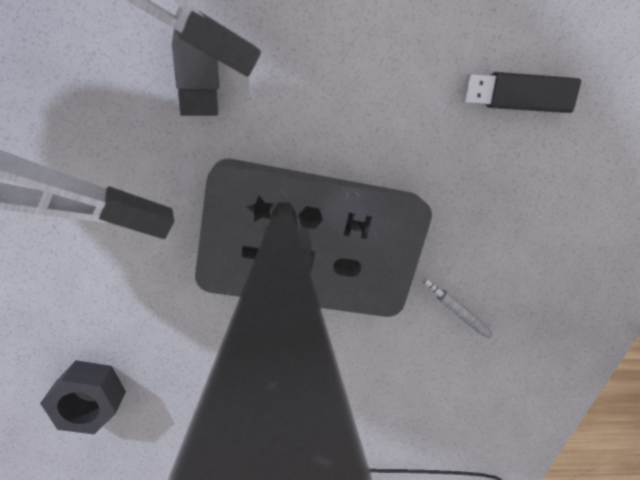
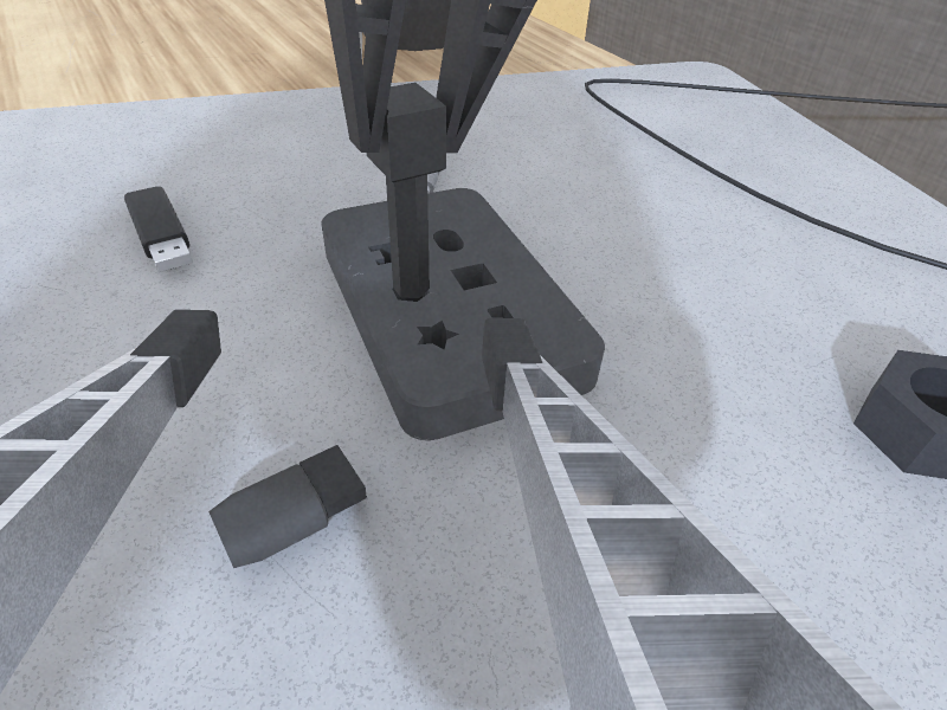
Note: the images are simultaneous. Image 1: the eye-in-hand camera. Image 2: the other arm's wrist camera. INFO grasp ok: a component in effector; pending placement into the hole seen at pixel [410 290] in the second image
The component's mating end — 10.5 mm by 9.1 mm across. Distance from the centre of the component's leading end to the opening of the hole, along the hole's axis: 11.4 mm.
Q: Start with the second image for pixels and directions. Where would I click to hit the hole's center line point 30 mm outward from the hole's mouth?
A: [406, 206]
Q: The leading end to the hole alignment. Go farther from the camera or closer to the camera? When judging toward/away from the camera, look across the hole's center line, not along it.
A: Farther
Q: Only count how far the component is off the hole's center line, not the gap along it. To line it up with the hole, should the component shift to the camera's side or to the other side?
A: the other side
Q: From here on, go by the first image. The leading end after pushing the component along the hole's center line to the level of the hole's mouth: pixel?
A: [283, 205]
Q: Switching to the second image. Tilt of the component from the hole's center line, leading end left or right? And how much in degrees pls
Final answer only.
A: 0°
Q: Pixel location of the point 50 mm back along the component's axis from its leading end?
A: [403, 118]
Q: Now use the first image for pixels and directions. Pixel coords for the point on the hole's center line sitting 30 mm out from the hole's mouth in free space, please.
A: [315, 241]
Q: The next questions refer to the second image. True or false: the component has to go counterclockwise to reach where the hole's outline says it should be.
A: False.
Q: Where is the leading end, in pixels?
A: [411, 288]
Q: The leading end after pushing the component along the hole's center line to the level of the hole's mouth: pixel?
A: [412, 318]
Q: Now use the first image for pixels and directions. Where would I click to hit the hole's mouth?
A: [310, 217]
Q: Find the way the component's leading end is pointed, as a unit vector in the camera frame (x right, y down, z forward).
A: [-0.09, -0.36, 0.93]
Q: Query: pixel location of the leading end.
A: [283, 212]
